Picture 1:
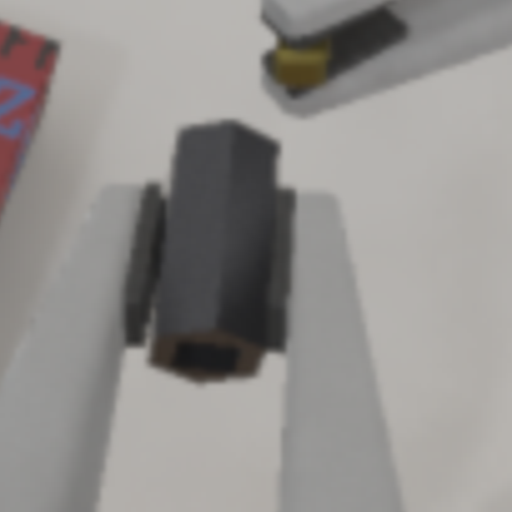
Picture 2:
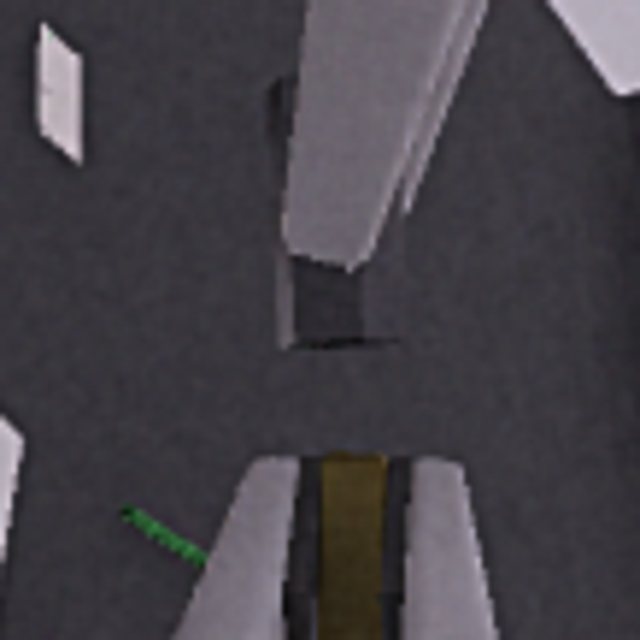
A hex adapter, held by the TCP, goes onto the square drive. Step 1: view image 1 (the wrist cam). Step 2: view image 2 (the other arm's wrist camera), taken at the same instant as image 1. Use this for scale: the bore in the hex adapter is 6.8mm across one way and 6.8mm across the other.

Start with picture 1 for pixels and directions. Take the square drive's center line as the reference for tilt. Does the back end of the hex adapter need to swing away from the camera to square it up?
No
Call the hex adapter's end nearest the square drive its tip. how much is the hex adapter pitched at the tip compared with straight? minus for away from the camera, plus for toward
+4°
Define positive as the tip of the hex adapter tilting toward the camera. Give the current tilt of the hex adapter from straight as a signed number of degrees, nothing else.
4
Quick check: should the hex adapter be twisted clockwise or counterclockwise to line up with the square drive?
counterclockwise
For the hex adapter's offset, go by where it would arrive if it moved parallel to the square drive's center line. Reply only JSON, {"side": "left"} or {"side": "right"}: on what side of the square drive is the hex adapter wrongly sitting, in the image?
{"side": "left"}
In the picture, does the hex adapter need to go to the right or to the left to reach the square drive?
It needs to go to the right.
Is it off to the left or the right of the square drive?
left
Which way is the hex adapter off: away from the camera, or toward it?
away
